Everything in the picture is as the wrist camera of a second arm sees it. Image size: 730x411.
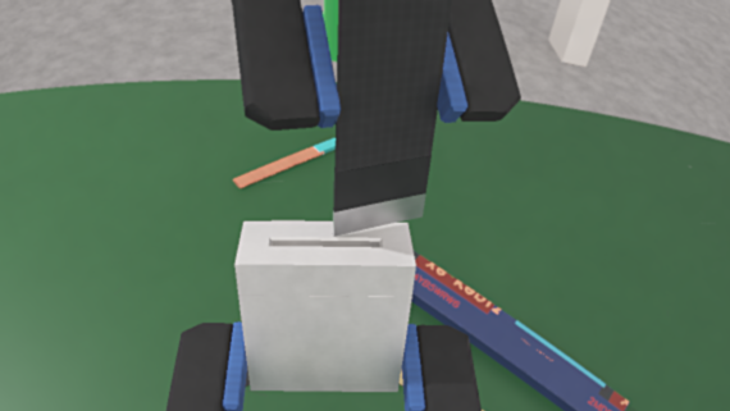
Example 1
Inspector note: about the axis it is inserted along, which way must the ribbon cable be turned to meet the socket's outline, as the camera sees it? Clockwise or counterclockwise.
clockwise

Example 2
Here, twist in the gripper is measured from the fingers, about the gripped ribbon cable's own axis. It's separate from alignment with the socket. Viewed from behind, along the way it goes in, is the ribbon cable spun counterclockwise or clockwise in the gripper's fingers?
counterclockwise

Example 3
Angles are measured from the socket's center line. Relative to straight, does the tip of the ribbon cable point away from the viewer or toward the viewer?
away

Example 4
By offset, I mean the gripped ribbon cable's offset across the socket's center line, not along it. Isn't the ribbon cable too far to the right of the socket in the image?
Yes

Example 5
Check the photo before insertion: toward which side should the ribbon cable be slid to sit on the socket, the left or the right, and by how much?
The left, 6.9 mm

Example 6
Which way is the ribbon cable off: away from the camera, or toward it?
away
